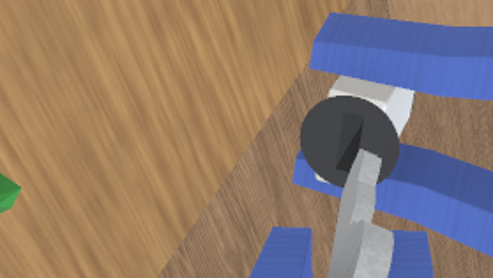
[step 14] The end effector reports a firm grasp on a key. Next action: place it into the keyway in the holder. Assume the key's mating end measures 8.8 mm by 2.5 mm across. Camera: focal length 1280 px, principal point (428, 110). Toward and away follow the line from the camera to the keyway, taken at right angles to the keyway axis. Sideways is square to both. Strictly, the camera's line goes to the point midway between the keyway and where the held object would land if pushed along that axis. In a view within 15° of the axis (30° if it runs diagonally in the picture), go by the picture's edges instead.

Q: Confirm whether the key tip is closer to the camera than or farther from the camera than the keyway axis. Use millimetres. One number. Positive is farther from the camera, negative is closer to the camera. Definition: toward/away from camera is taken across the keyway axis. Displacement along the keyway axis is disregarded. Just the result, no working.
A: -4
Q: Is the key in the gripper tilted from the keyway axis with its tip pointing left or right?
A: left
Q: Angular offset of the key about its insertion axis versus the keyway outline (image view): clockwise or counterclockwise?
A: clockwise
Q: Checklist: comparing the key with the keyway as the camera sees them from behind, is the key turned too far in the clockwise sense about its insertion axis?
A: Yes
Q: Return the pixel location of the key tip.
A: (364, 159)
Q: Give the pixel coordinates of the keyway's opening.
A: (349, 143)
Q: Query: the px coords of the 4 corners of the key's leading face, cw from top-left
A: (360, 148), (376, 155), (369, 171), (352, 164)
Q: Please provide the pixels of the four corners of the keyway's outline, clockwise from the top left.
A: (344, 111), (364, 116), (354, 173), (334, 168)
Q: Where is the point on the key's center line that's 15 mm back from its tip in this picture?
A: (356, 213)
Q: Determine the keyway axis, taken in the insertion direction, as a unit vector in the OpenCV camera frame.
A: [0.19, -0.39, 0.90]
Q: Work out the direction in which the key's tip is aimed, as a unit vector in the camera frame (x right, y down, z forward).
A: [0.02, -0.41, 0.91]
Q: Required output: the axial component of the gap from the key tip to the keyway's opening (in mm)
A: 10
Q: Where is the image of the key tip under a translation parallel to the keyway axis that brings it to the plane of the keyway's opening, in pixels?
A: (380, 131)
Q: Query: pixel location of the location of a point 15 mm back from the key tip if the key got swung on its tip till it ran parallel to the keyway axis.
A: (336, 210)
